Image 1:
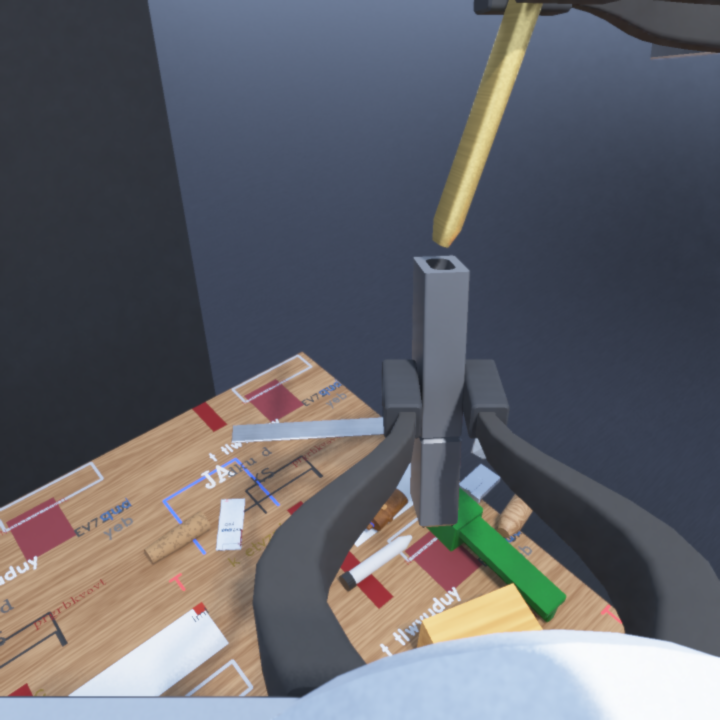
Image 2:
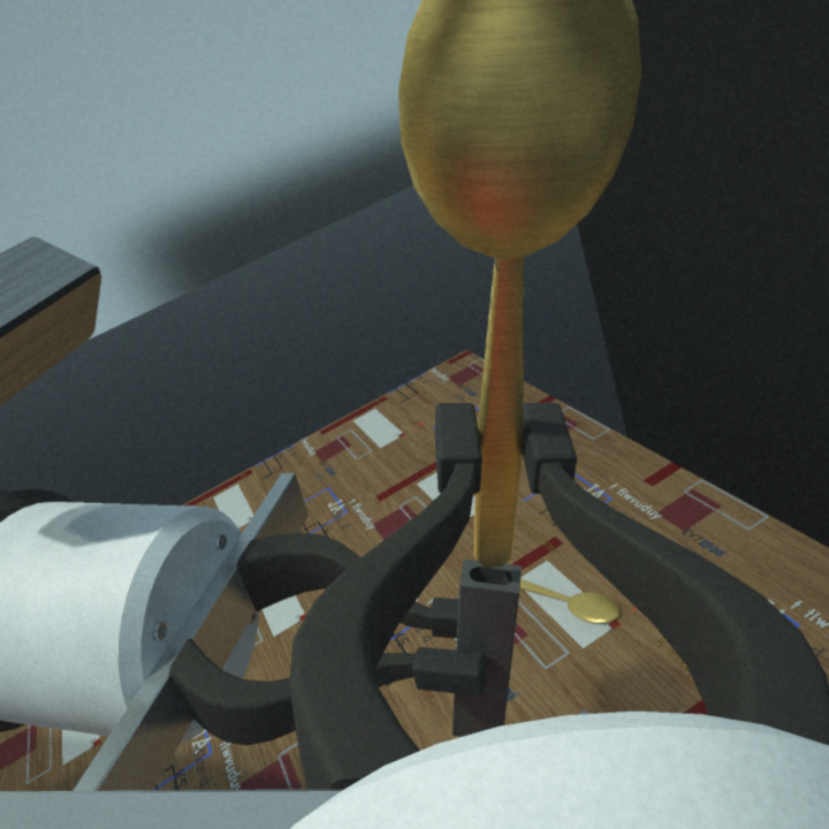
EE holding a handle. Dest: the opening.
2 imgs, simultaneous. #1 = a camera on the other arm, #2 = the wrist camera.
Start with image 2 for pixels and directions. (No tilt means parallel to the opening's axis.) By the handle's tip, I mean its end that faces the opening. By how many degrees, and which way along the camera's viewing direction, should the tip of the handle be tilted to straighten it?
18° toward the camera
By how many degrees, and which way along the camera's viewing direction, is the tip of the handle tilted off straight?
18° away from the camera
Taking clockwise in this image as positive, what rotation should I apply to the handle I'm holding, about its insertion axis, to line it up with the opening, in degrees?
+10°
